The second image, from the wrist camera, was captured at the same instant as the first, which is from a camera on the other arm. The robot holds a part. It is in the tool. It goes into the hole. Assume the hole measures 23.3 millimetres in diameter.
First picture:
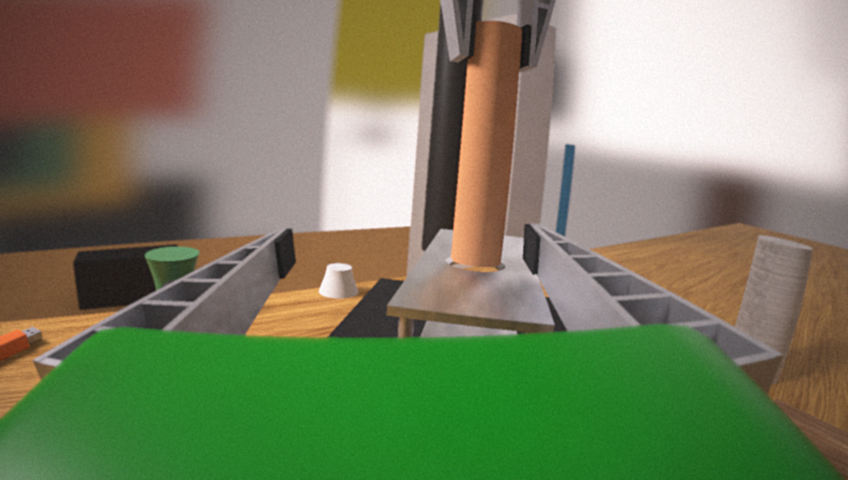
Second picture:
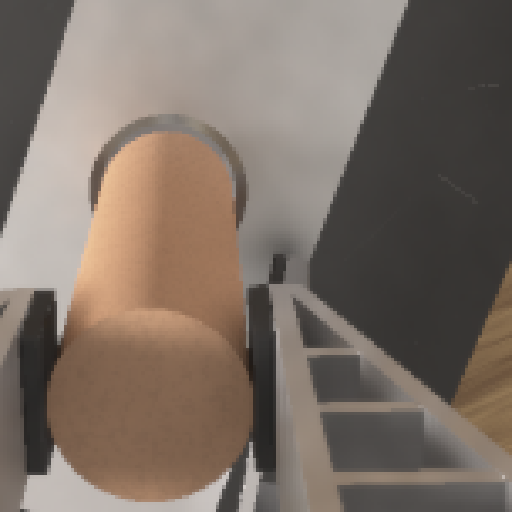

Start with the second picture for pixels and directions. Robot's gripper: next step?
It's lined up and straight, so slide it straight in.
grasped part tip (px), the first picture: (475, 260)
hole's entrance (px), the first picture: (475, 263)
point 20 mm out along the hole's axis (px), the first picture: (480, 219)
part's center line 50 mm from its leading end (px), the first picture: (487, 147)
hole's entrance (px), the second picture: (168, 192)
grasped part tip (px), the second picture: (167, 196)
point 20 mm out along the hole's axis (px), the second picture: (165, 219)
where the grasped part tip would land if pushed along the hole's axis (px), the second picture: (167, 194)
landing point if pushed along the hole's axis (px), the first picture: (475, 263)
